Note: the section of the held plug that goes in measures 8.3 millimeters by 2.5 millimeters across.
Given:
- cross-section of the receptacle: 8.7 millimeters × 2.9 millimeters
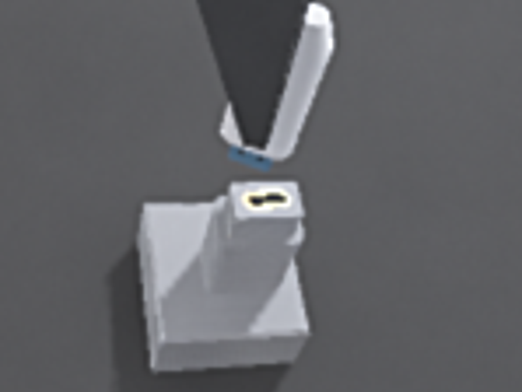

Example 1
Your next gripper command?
Roll the held plug 26 degrees counterclockwise, as seen from its tail end. Shift the held plug 6 mm right and 6 mm away from the camera. Then push it straight in.
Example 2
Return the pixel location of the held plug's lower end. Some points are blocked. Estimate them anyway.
(249, 161)
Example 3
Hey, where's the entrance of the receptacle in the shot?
(266, 199)
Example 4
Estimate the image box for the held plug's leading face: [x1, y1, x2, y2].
[228, 150, 270, 171]
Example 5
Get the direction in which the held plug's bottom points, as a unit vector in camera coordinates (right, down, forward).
[-0.18, 0.59, 0.79]
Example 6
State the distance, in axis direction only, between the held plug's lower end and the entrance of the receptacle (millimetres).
18
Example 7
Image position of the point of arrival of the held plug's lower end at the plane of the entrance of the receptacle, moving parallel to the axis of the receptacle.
(232, 211)
